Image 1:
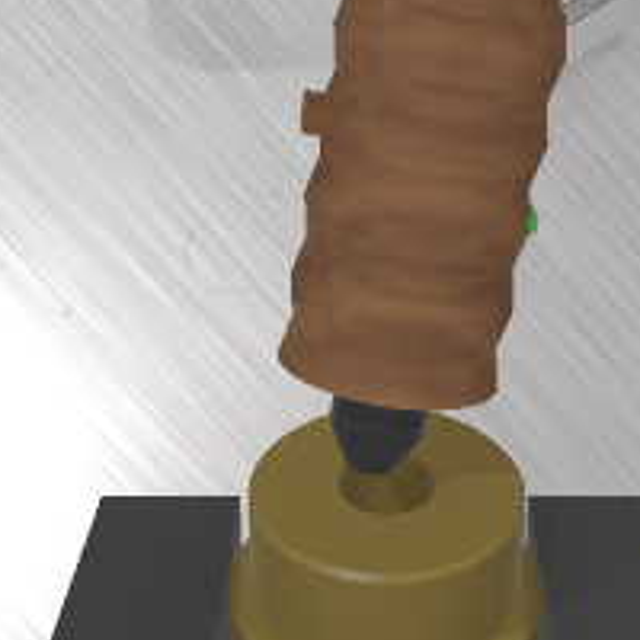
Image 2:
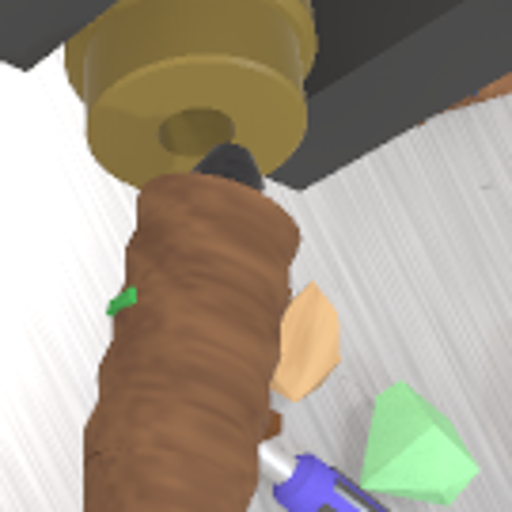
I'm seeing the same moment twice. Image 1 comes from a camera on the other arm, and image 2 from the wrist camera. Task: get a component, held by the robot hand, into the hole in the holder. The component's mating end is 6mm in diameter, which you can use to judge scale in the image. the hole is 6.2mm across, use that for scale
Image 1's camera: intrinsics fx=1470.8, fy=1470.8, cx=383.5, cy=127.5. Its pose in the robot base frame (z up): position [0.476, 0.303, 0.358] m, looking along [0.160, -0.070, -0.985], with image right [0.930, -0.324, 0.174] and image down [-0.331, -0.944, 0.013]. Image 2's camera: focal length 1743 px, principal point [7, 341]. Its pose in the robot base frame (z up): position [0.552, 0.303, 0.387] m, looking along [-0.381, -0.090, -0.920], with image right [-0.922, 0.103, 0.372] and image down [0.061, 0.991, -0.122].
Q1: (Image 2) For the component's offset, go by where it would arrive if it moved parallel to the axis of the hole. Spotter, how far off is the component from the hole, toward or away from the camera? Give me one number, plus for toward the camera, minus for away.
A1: +1.2 mm
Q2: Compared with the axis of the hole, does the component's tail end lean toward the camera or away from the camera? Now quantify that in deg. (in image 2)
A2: away, 1 degree
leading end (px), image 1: [370, 461]
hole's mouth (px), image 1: [386, 483]
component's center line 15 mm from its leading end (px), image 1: [413, 232]
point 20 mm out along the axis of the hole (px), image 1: [390, 205]
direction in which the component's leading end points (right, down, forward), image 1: [-0.17, 0.96, 0.24]
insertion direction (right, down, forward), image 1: [-0.01, 0.91, 0.41]
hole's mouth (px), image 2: [196, 132]
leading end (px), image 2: [231, 156]
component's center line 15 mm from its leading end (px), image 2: [199, 317]
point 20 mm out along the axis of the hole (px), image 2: [214, 343]
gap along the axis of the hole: 3.7 mm
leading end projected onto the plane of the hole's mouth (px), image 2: [228, 119]
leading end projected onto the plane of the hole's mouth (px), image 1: [369, 509]
